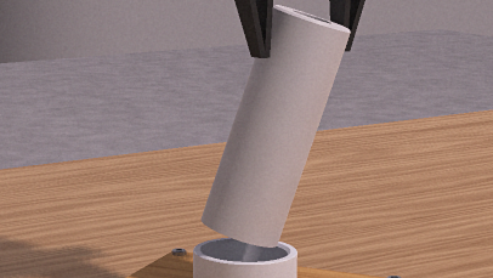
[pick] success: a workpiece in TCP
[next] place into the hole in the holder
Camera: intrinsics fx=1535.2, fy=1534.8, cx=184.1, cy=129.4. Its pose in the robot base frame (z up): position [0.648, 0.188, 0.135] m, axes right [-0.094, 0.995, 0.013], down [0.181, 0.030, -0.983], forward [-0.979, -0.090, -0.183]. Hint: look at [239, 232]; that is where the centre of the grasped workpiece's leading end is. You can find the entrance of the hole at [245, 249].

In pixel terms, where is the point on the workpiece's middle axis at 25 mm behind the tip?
[258, 174]
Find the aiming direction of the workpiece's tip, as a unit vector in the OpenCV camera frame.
[-0.31, 0.94, 0.15]
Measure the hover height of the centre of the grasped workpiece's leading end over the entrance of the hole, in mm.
7.5
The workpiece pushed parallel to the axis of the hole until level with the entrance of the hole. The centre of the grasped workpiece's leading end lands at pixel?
[238, 249]
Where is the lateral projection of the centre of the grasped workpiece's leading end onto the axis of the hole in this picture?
[245, 232]
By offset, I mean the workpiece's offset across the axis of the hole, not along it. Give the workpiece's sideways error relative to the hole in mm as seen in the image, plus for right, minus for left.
-2.6 mm
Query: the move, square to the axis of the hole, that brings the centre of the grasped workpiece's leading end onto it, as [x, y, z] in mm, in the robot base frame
[-0.2, 2.6, 0.0]
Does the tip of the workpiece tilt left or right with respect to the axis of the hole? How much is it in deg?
17 degrees left
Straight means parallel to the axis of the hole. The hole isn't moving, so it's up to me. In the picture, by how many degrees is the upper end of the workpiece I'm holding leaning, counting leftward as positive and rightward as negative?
-17°
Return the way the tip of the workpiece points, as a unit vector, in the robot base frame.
[0.05, -0.29, -0.95]
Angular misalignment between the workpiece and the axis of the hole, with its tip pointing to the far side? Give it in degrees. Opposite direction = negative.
-2
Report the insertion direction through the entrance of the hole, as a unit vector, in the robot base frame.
[0.00, 0.00, -1.00]
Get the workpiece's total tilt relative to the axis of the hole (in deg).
17
